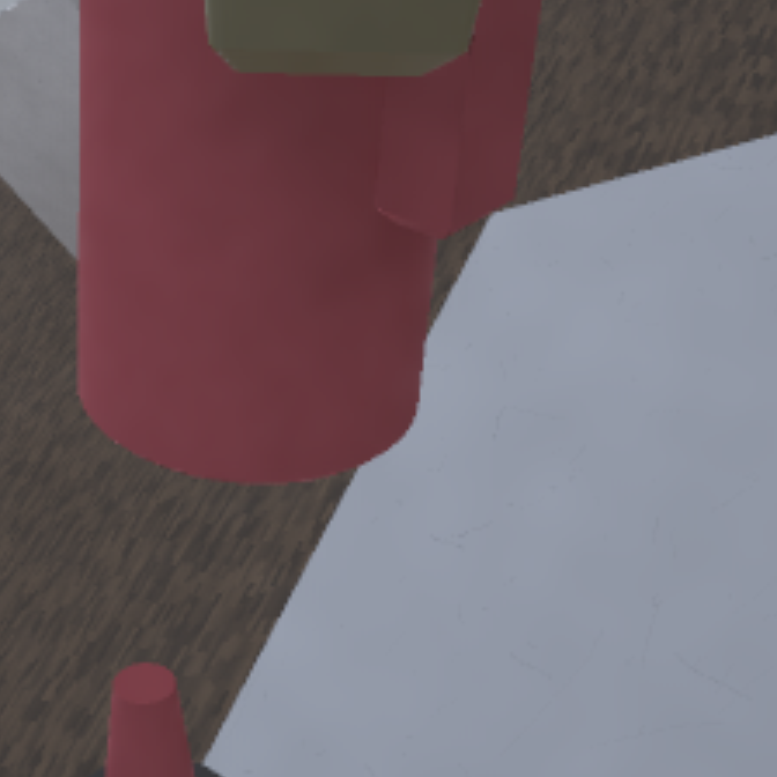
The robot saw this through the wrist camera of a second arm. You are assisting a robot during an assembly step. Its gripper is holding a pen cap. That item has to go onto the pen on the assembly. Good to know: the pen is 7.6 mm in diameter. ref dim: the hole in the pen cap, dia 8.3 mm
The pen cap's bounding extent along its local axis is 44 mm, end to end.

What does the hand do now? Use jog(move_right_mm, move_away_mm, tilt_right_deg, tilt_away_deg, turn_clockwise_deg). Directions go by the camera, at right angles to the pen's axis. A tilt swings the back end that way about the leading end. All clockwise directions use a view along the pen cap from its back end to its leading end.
jog(-4.0, -1.0, -4, 3, 0)
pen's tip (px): (144, 683)
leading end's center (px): (246, 391)
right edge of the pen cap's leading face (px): (415, 395)
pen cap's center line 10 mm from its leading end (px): (263, 115)
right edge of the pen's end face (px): (175, 682)
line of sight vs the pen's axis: 52 degrees
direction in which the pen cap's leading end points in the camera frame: [-0.02, 0.90, 0.44]
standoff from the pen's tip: 11 mm
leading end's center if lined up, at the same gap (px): (128, 409)
